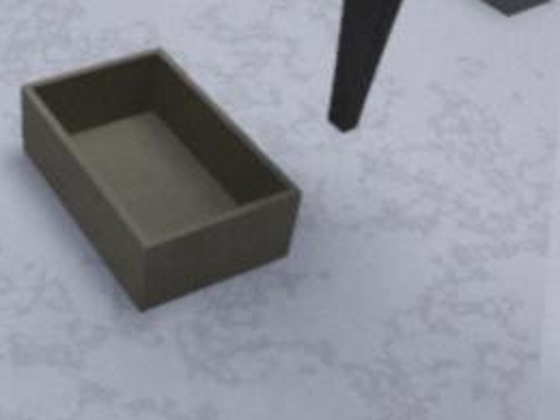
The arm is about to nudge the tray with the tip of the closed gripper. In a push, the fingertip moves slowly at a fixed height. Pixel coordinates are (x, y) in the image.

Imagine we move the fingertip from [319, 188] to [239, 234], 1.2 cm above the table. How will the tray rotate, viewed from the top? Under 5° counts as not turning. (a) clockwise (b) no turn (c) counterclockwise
a

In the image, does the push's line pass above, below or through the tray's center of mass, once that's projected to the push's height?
Below it

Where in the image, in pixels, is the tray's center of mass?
[150, 177]

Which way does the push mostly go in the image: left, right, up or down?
left
